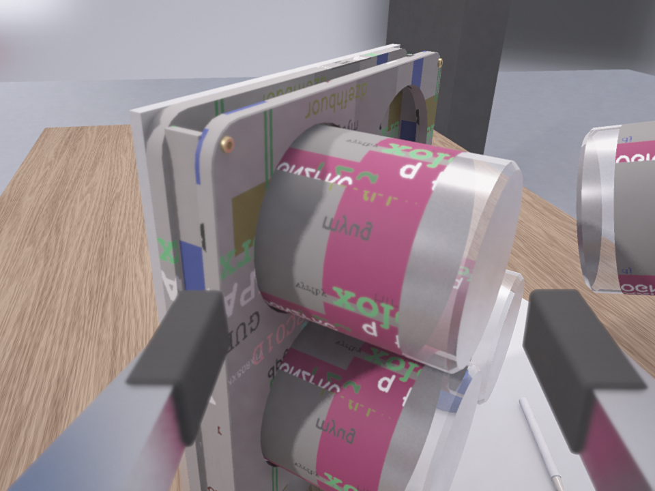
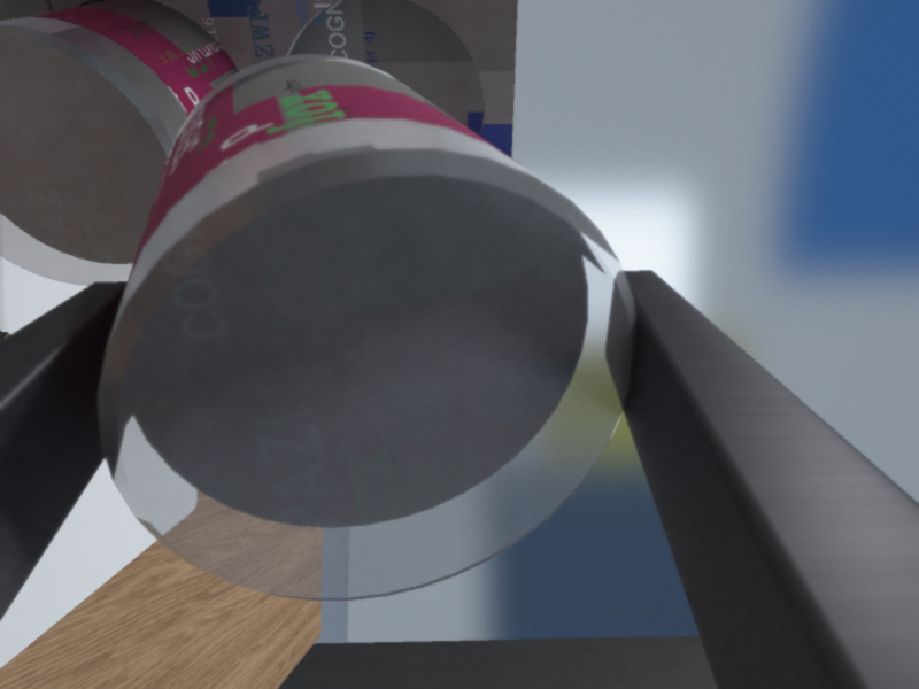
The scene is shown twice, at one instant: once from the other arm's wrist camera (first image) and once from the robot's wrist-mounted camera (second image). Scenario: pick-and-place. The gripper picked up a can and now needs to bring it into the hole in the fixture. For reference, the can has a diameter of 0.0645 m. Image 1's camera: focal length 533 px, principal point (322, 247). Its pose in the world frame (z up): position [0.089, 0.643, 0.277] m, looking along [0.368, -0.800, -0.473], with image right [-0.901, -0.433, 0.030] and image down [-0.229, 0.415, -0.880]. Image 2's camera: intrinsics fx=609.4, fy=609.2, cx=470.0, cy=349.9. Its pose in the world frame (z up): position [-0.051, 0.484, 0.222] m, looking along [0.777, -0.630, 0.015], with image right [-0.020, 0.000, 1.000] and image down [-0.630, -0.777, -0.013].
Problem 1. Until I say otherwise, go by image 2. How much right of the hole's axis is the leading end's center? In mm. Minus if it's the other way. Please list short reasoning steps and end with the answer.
Leading end at (324, 212), hole at (383, 111)
Gap along the axis ≈ 81.2 mm
Pushed straight in, it lands at (368, 120)
Its miss has a component of 15.8 px left
Scale that way ≈ 3.02 px/mm
Offset = 15.8 / 3.02 = 5.2 mm
Answer: -5.2
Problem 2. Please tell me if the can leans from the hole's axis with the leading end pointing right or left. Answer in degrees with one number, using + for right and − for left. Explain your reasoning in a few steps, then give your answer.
Leading end at (324, 212)
50 mm back along its center line: (364, 316)
If it were straight, that would be at (267, 333)
The difference has a component of 95.6 px right
At about 6.43 px/mm, that's 95.6 / 6.43 = 14.9 mm
Its tail end leans asin(14.9 / 50) = 17° that way, so its leading end points left
Answer: -17
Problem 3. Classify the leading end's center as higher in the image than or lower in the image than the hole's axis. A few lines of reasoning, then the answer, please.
Leading end at (324, 212), hole at (383, 111)
Gap along the axis ≈ 81.2 mm
Pushed straight in, it lands at (368, 120)
Its miss has a component of 9.5 px down in the image
Scale that way ≈ 3.16 px/mm
Offset = 9.5 / 3.16 = 3.0 mm
Answer: Lower
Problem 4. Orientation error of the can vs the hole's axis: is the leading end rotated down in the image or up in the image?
Down
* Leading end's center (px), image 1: (590, 211)
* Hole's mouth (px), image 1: (399, 161)
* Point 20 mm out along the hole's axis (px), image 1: (442, 169)
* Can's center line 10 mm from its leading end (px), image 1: (619, 210)
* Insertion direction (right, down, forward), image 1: [-0.86, -0.26, 0.43]
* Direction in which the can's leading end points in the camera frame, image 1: [-0.82, 0.00, 0.58]
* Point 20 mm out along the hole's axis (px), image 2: (376, 127)
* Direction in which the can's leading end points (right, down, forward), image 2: [-0.32, -0.51, 0.80]
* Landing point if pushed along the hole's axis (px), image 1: (401, 170)
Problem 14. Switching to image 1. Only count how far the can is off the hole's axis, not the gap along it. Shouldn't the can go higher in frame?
Yes
